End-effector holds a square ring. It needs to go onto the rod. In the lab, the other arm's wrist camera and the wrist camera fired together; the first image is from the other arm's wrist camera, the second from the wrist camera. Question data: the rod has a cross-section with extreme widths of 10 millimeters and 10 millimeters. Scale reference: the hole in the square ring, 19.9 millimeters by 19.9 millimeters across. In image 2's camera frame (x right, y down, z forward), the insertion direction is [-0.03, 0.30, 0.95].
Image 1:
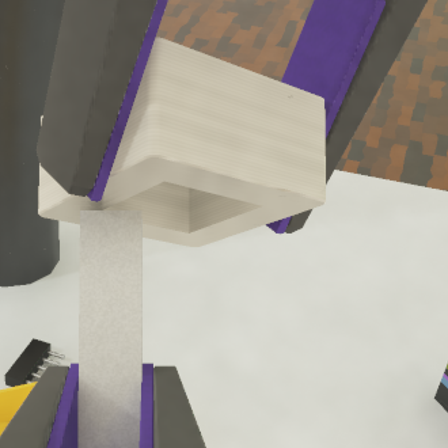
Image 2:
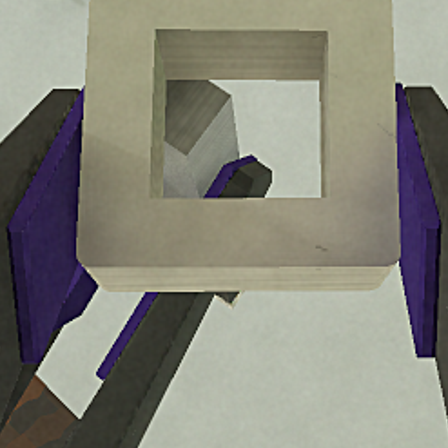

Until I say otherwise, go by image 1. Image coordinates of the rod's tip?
(112, 218)

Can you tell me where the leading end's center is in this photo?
(177, 209)

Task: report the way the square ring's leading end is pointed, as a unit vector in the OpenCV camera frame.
[-0.01, 0.99, -0.12]

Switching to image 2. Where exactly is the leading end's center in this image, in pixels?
(242, 153)

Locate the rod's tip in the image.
(178, 104)

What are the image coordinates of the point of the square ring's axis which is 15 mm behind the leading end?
(241, 118)

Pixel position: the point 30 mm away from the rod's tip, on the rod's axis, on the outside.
(153, 17)

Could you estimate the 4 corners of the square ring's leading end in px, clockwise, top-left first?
(109, 24), (375, 26), (384, 290), (96, 292)

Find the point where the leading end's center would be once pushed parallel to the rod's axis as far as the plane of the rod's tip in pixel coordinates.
(242, 156)

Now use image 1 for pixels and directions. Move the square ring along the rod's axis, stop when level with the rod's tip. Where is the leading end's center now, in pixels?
(178, 217)

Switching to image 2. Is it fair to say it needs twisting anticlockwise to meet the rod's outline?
No

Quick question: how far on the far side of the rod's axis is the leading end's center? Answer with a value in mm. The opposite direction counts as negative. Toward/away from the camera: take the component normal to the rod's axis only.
-8.6

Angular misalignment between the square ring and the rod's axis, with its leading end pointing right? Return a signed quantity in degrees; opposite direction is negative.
-1

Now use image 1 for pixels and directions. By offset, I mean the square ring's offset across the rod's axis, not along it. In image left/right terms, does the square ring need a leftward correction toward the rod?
Yes

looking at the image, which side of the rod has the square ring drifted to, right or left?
right

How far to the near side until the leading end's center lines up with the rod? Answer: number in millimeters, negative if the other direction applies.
-1.0

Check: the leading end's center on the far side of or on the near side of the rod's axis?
Near side
